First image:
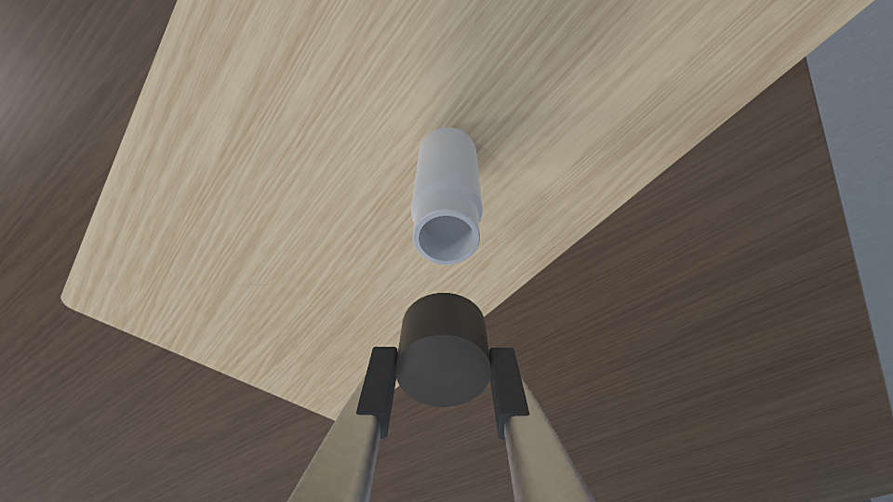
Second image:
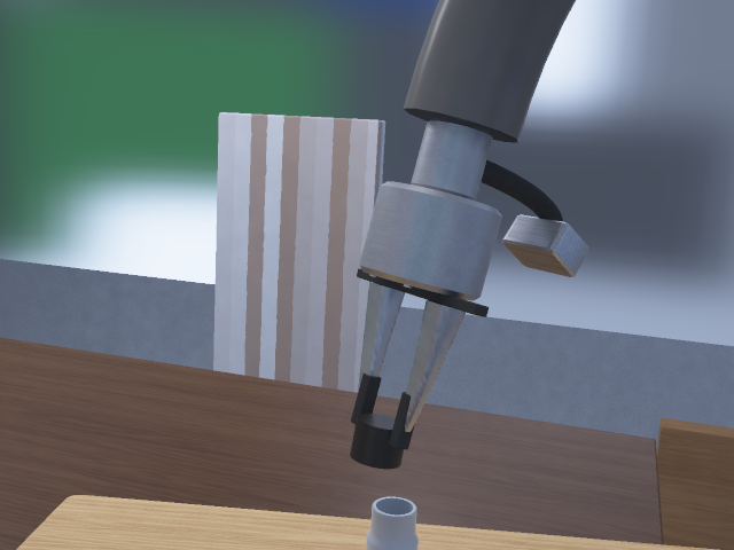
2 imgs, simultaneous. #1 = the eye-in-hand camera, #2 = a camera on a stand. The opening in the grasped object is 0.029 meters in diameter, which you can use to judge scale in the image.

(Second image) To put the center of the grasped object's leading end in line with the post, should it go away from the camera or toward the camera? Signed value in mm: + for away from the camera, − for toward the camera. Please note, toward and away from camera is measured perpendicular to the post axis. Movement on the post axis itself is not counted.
9.9

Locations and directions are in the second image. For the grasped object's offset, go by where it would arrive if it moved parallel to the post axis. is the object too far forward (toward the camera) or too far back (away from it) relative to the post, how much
too far forward, 9.9 mm

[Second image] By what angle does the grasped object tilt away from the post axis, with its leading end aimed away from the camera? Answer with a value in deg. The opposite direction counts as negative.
-5

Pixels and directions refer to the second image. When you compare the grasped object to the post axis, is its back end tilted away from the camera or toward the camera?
Away

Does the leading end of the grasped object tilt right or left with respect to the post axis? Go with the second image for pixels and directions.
Left

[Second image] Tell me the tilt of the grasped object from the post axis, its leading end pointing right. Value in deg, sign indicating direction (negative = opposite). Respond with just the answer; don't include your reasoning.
-7

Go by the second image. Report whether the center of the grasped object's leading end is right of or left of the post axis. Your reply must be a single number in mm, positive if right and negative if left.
-13.7

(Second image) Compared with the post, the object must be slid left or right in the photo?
Right
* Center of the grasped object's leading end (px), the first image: (443, 327)
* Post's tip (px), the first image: (446, 239)
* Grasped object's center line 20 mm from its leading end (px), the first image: (443, 363)
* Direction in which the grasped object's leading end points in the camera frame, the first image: [0.00, -0.47, 0.88]
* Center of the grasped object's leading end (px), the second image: (375, 459)
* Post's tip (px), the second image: (394, 506)
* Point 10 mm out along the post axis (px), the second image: (395, 491)
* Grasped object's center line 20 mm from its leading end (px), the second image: (381, 428)
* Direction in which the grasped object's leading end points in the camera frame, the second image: [-0.18, 0.98, 0.10]
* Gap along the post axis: 34.2 mm
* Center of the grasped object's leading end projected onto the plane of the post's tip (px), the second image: (372, 511)
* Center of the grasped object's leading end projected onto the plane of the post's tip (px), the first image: (444, 270)

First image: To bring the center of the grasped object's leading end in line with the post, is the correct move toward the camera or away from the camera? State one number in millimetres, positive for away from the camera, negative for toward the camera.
-16.8

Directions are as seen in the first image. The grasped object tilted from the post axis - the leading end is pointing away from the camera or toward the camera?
Away
